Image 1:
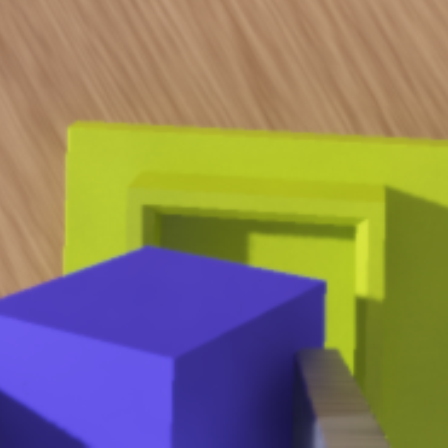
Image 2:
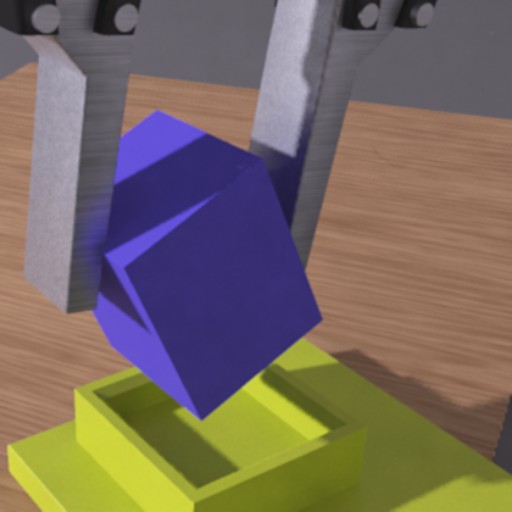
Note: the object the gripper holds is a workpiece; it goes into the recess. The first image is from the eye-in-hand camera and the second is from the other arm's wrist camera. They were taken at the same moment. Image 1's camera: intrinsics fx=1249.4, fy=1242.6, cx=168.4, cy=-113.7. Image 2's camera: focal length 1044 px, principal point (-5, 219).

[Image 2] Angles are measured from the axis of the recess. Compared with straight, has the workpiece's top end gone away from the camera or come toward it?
Toward
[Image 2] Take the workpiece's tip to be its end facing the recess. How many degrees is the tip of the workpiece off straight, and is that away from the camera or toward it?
15°, away from the camera
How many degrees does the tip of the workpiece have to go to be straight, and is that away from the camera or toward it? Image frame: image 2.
15°, toward the camera
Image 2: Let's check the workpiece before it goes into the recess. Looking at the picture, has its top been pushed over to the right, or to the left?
Left
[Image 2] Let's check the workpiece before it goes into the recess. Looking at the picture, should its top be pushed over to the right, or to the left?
Right
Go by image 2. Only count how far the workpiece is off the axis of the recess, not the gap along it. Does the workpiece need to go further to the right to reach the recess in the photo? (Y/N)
Y
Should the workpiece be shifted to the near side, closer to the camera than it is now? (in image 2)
No
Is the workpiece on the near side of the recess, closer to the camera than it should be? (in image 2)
Yes
